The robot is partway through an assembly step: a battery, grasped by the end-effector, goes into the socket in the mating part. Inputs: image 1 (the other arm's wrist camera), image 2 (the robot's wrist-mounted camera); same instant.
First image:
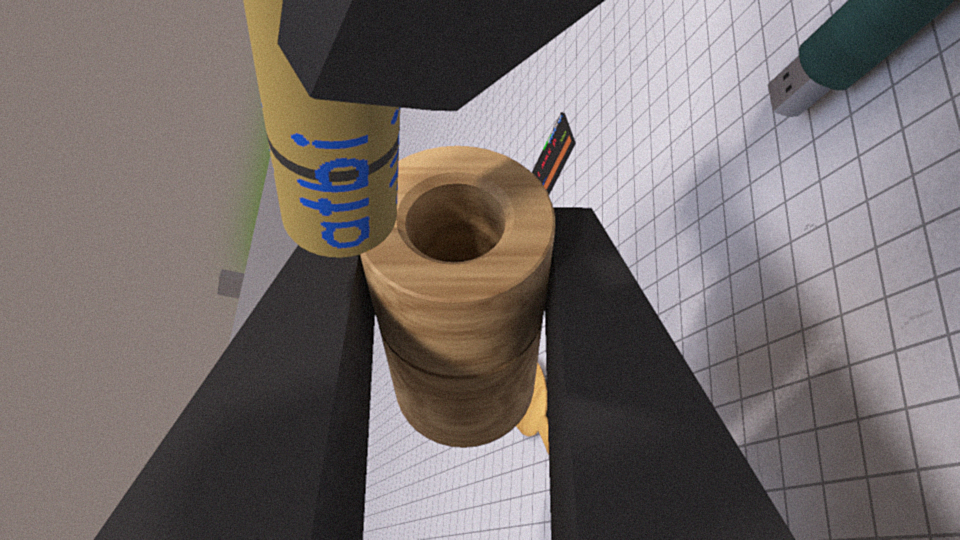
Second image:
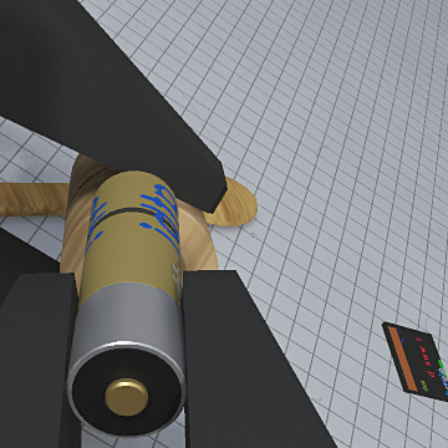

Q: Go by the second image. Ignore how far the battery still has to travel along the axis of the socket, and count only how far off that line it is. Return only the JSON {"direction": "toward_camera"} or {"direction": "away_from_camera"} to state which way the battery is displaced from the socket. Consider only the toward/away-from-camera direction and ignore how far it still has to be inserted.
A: {"direction": "toward_camera"}
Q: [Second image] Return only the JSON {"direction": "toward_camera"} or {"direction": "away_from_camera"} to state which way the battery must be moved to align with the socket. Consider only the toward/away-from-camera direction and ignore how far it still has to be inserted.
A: {"direction": "away_from_camera"}
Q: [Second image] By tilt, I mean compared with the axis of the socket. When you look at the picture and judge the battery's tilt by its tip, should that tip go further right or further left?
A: The tip should go further left.
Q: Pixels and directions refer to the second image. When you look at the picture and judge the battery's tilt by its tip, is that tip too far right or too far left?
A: The tip is too far right.
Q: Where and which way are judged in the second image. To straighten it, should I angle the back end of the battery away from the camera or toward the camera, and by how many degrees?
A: Toward the camera, 6 degrees
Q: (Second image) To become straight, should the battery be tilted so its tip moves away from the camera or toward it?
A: It should be tilted so its tip moves away from the camera.
